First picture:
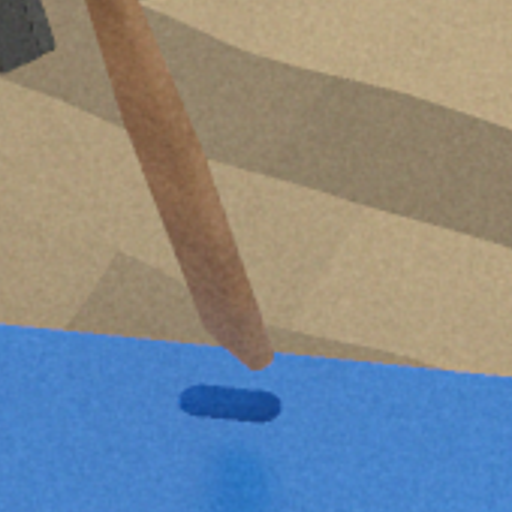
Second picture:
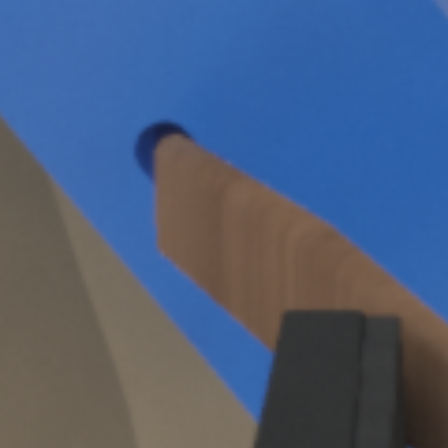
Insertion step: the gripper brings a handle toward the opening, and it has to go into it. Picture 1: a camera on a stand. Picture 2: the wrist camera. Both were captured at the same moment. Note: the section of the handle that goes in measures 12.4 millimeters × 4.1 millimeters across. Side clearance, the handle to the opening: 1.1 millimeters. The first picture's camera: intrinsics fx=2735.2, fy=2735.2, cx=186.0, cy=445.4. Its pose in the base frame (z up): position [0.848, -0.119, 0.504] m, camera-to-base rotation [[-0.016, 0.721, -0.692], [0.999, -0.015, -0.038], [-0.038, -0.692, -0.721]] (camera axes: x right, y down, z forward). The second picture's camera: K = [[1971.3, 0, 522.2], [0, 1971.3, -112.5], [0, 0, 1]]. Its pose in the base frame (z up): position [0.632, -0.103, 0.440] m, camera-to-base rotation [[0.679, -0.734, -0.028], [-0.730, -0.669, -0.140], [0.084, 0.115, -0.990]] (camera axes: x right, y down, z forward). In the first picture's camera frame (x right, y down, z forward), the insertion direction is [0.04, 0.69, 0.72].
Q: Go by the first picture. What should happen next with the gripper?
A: Swing the handle's tail end 10° to the right and 16° away from the viewer, pivoting on its leading end. Twist it 38° anticlockwise, as seen from its tail end. Shift the handle 2.1 mm to the left. Then push it straight in.
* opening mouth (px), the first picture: (230, 403)
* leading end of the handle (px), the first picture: (243, 353)
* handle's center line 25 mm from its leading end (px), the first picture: (208, 258)
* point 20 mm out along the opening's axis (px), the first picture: (226, 298)
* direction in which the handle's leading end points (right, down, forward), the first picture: [0.20, 0.46, 0.87]
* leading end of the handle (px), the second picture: (167, 190)
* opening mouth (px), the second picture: (189, 180)
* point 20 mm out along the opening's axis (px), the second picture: (172, 234)
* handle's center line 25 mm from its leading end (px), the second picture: (226, 235)
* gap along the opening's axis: 10.1 mm
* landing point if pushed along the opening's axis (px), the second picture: (176, 165)
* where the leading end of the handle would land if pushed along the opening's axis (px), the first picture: (245, 404)
